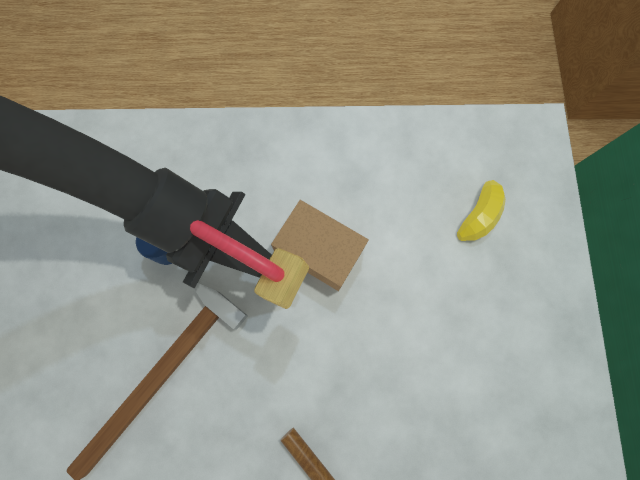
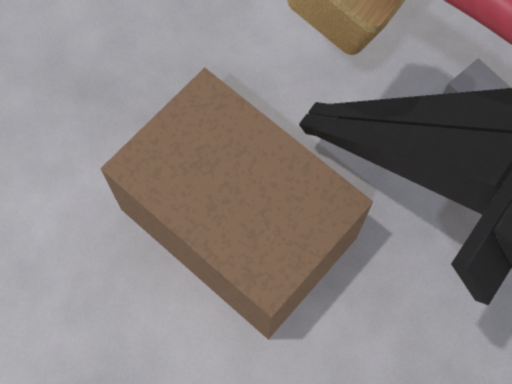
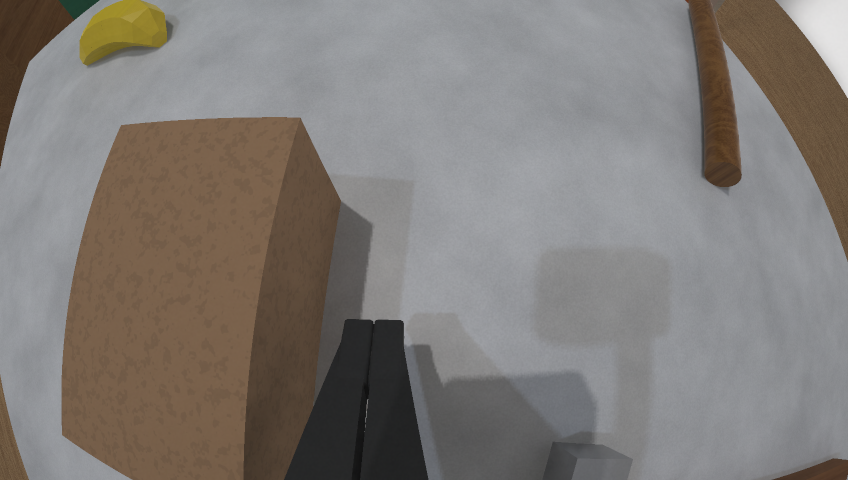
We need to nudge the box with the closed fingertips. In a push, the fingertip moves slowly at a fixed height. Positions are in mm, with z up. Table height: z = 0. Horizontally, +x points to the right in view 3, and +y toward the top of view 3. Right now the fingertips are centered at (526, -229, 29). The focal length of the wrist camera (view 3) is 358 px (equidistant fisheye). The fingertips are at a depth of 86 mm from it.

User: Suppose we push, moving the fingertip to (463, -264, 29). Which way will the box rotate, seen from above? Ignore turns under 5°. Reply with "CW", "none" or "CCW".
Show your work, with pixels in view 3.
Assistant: The push goes from (374, 328) to (168, 431).
In view 3, it goes mostly left.
The center of mass is at (200, 308). Projected to the push's height, it's at (194, 307).
The push's line passes below the center of mass.
Pushing left, below the center of mass, turns it clockwise.
Answer: CW

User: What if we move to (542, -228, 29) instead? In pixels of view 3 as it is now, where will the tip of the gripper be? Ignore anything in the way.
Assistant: (442, 325)

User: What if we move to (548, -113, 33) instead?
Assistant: (450, 2)

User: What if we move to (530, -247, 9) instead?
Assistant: (398, 389)

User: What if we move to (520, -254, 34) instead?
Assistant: (348, 432)

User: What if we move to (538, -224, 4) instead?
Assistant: (423, 316)

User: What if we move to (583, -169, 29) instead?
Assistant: (565, 130)

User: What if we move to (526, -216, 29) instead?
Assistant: (376, 276)
